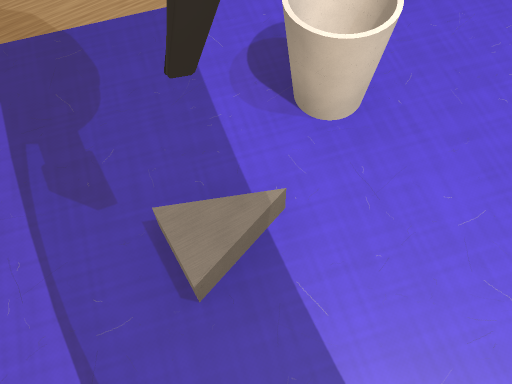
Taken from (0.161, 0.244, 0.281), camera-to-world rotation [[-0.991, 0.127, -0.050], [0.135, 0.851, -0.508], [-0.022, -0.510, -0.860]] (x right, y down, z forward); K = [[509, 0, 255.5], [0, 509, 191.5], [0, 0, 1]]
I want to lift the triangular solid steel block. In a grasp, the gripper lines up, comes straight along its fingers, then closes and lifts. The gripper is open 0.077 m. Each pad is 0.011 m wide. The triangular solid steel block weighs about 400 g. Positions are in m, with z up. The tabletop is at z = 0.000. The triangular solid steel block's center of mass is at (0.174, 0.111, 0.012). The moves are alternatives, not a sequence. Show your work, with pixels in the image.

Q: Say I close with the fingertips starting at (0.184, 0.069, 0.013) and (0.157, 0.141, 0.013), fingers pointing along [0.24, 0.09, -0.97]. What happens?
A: Open fingertips: (190, 177) and (248, 279)
Their height above the table: 0.013 m
Way in: clear.
The fingers overlap it by 0.013 m from their tips.
Width at the pads: 0.036 m
Once gripped, the pads press on it about 20° from head-on.
Weight: about 400 g
Center of mass: (213, 235)
The pads can hold that.
Answer: It's held firmly, and lifts cleanly.

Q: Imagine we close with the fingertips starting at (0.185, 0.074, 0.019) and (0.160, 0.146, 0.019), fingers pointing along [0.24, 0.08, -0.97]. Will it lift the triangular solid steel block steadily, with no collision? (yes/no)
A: Open fingertips: (188, 178) and (243, 285)
Their height above the table: 0.019 m
Way in: clear.
The fingers overlap it by 0.007 m from their tips.
Width at the pads: 0.039 m
Once gripped, the pads press on it about 20° from head-on.
Weight: about 400 g
Center of mass: (213, 235)
The pads can hold that.
Answer: yes
